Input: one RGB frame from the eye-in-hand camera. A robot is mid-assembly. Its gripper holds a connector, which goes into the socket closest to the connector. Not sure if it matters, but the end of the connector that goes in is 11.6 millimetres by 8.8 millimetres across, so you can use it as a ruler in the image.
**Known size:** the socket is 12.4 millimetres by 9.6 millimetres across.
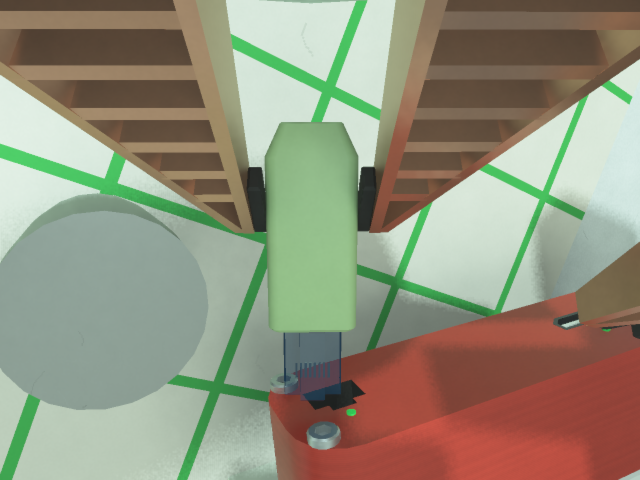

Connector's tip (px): [312, 387]
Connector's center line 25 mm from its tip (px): [312, 274]
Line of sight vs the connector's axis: 60.6 degrees
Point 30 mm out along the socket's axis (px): [323, 267]
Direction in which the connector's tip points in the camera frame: [0.00, 0.97, 0.25]
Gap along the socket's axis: 5 mm
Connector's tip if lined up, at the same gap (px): [332, 372]
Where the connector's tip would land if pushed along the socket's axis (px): [314, 410]

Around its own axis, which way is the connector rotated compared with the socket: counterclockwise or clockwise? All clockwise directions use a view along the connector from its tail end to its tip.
Clockwise

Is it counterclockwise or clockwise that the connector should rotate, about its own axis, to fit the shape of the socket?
Counterclockwise

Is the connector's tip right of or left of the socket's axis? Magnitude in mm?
Left, 4 mm

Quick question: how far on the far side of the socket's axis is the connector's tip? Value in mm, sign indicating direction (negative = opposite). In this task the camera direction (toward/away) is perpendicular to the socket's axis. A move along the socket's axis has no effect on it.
-6

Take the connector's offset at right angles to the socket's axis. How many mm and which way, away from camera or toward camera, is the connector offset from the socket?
6 mm toward the camera.

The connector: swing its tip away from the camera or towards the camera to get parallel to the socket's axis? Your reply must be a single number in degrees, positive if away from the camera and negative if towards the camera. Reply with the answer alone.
0.6
